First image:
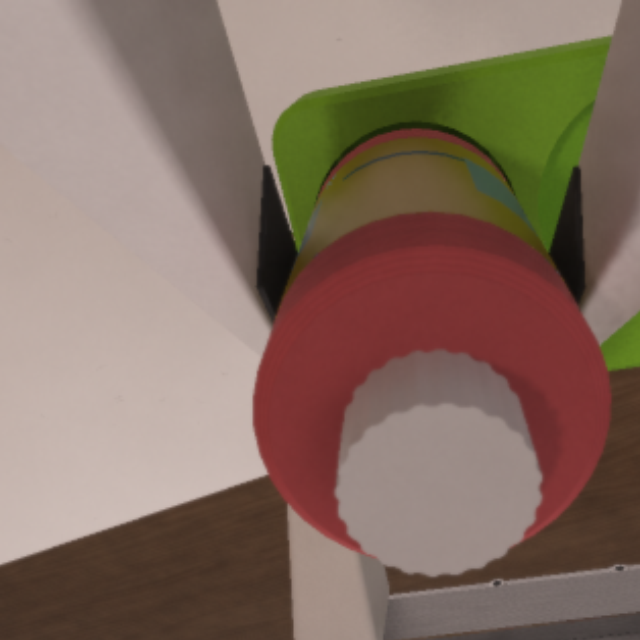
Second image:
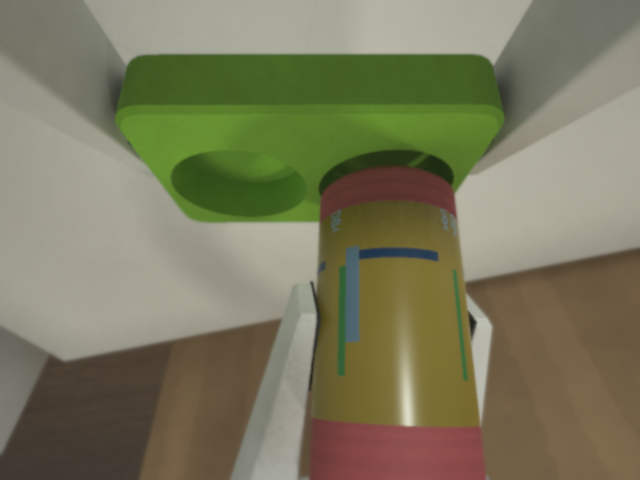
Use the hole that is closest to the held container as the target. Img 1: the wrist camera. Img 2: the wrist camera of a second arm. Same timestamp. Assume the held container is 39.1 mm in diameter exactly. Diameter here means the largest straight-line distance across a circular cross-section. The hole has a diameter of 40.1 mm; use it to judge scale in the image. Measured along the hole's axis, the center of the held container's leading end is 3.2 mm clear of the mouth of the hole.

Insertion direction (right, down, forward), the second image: [-0.01, -0.93, 0.37]
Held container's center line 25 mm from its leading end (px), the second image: (388, 278)
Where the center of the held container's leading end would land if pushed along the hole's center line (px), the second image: (384, 188)
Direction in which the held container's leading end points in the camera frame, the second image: [0.03, -0.93, 0.38]
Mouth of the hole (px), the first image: (416, 235)
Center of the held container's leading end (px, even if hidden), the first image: (416, 239)

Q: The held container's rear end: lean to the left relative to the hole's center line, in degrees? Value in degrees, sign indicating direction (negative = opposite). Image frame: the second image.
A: +2

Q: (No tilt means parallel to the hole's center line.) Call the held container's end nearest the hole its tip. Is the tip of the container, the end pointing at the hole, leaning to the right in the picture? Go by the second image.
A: Yes

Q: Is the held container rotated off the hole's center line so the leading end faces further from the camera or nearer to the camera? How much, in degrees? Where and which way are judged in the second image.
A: 1 degree further

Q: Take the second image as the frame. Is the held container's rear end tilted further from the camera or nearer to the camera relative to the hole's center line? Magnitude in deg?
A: 1 degree nearer
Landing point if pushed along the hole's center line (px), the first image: (416, 235)
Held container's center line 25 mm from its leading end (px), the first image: (420, 282)
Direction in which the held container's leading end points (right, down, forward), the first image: [-0.04, -0.55, 0.84]
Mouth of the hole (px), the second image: (384, 188)
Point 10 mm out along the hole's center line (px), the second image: (386, 218)
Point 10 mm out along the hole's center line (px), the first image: (415, 250)
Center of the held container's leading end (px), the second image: (385, 197)

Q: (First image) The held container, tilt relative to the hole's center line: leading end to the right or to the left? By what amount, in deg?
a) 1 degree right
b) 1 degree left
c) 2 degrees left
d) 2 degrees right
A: c

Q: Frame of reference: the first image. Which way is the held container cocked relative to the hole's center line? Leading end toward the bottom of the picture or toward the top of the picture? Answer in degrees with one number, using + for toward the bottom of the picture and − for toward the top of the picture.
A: 0

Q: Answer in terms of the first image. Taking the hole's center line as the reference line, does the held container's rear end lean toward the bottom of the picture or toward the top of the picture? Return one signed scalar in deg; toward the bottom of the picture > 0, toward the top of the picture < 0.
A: 0
